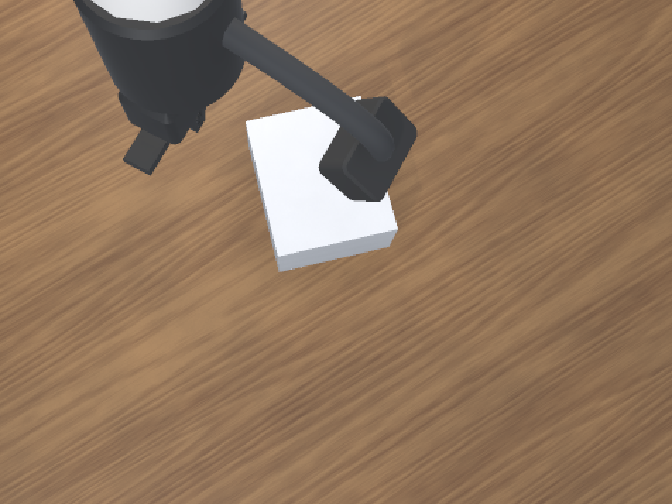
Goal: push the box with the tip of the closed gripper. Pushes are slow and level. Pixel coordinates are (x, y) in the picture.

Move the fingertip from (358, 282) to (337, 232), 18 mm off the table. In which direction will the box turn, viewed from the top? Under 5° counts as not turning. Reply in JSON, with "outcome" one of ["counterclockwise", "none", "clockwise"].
{"outcome": "none"}
